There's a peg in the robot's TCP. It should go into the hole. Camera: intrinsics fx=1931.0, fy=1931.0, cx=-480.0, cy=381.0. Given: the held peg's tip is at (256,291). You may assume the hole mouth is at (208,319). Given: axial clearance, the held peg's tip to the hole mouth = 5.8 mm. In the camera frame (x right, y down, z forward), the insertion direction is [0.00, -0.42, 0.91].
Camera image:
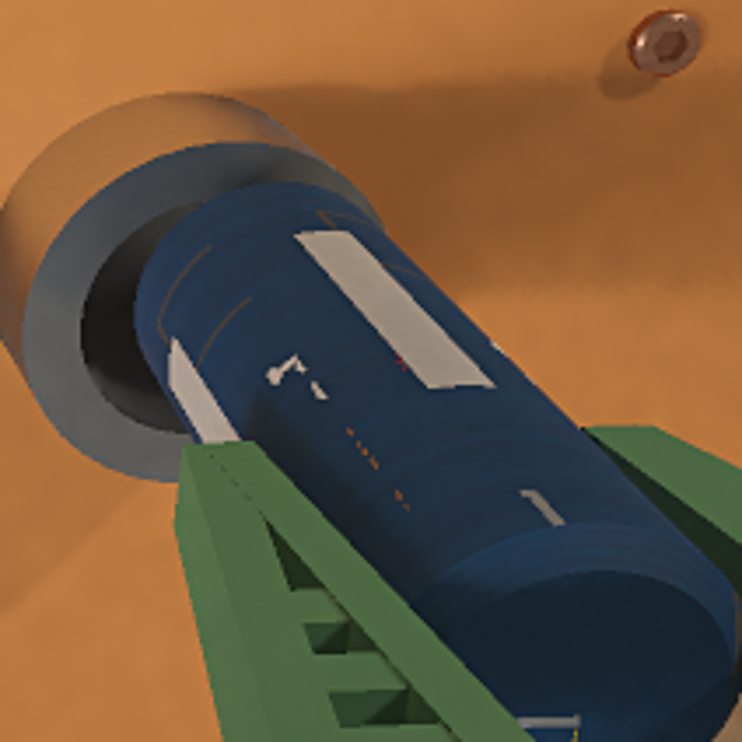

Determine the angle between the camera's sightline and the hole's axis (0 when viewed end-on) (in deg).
29.7°
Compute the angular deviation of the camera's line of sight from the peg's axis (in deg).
28.8°
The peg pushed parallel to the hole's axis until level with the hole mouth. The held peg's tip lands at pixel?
(226,260)
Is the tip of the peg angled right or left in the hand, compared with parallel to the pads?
right
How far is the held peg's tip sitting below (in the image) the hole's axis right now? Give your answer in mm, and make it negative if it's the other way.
-4.4
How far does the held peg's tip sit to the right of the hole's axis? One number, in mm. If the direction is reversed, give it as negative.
0.6
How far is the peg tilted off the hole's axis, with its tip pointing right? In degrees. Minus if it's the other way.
2.6
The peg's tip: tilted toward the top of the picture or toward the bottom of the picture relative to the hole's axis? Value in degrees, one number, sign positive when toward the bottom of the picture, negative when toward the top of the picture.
-0.9
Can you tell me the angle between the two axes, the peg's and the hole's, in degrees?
2.7°
